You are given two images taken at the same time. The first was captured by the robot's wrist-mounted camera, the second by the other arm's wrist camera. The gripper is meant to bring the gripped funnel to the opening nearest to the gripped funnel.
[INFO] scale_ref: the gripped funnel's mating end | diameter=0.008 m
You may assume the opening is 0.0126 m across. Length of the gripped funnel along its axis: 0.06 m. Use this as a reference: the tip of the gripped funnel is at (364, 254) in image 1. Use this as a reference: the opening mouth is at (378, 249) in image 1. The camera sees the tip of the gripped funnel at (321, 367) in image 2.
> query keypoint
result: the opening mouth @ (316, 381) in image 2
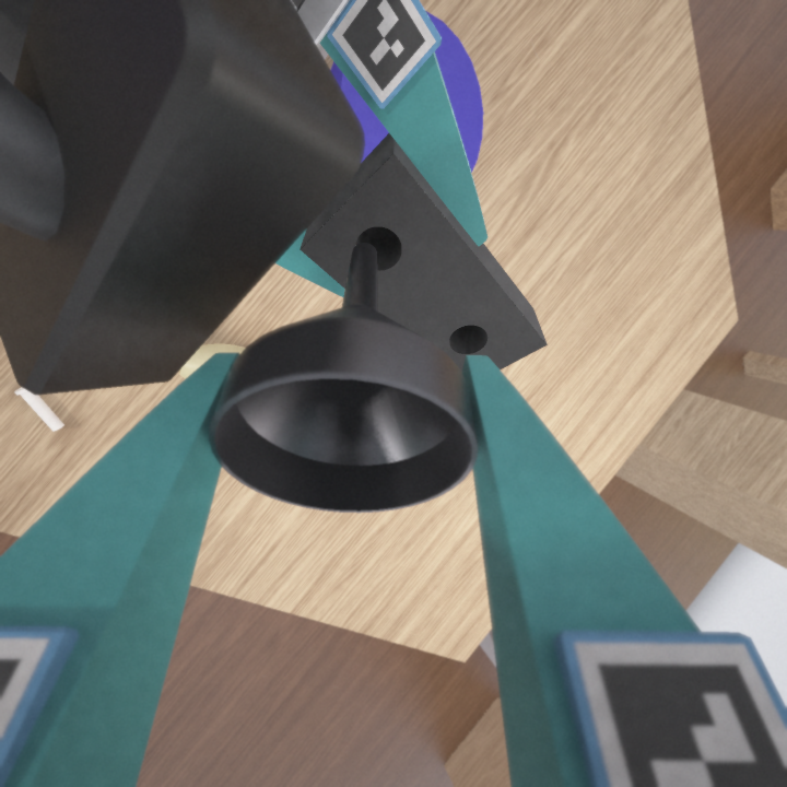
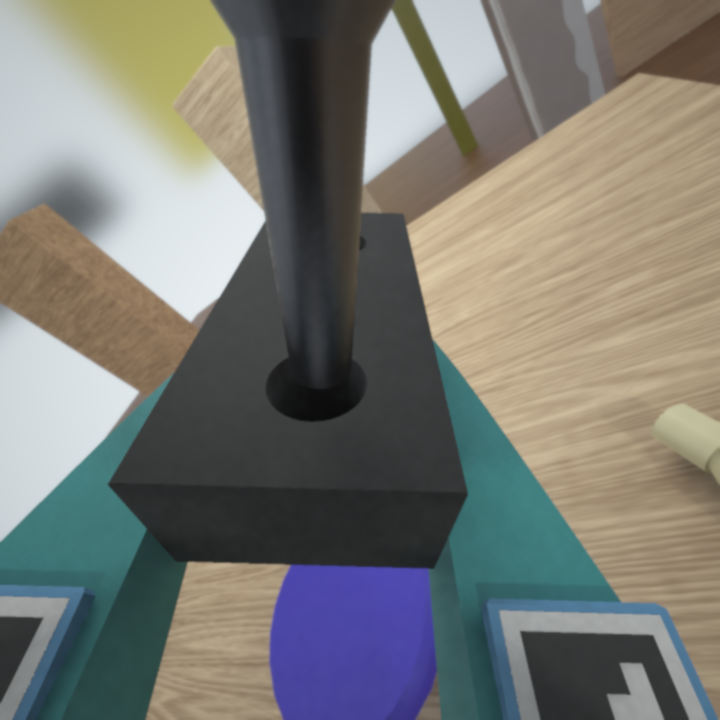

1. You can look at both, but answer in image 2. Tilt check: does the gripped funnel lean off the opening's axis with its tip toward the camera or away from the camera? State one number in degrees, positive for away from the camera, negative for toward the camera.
-1.5

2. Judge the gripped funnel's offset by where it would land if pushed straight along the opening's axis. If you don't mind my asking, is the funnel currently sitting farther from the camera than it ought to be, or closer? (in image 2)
closer

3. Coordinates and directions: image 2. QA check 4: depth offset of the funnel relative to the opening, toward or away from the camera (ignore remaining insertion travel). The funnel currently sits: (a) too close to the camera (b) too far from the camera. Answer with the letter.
a

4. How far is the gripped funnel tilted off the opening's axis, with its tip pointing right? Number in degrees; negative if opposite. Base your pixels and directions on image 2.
-0.7

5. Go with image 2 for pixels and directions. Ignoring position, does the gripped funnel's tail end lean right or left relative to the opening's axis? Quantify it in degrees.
0.7 degrees right
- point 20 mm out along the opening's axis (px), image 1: (375, 292)
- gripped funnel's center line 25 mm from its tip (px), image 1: (359, 317)
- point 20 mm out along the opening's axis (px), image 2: (303, 219)
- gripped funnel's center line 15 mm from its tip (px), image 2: (313, 224)
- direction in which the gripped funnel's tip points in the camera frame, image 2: [-0.03, 0.77, 0.64]
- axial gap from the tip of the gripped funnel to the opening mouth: 6 mm
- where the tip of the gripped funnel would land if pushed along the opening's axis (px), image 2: (323, 403)
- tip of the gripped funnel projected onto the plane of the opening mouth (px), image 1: (366, 243)
